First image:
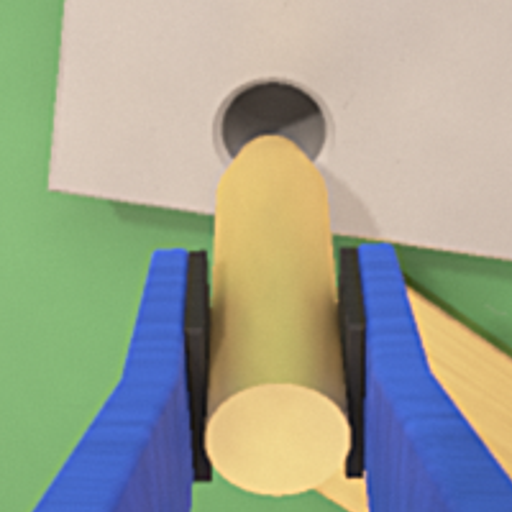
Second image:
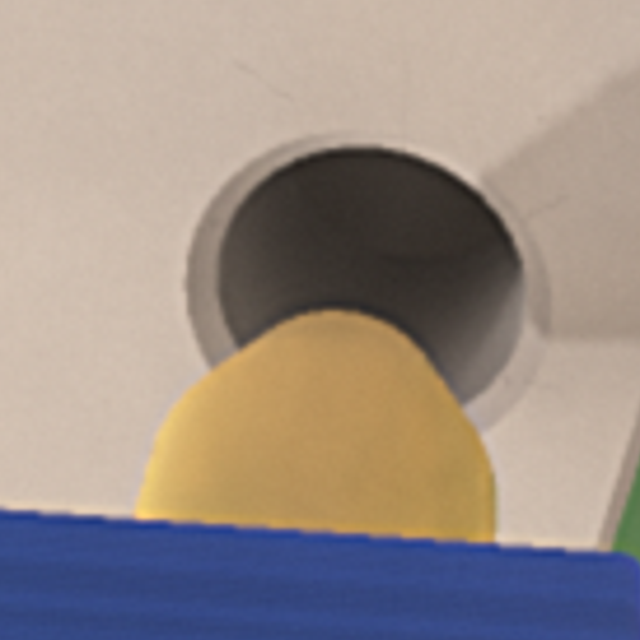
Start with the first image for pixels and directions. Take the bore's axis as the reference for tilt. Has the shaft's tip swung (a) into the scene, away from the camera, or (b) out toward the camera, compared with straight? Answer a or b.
b
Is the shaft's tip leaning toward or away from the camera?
It's leaning toward the camera.
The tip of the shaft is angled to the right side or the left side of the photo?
It is angled to the left side.
